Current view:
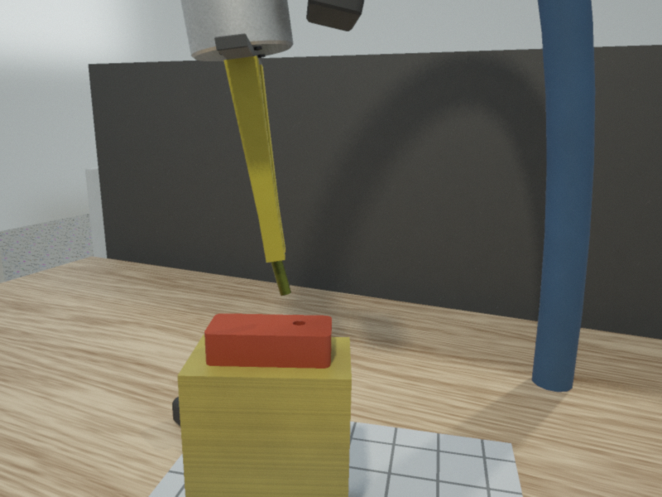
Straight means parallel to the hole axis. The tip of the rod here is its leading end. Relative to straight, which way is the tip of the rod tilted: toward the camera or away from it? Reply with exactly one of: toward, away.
toward

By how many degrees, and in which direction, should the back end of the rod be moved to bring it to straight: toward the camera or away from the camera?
8°, toward the camera

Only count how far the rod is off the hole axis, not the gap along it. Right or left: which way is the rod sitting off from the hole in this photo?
left

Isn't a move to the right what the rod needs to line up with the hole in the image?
Yes

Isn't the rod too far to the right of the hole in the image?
No

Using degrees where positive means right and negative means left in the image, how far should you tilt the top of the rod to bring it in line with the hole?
15°

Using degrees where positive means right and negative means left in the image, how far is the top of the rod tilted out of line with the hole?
-15°

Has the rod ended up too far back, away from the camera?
Yes

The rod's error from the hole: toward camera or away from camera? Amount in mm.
Away from camera, 10.0 mm.
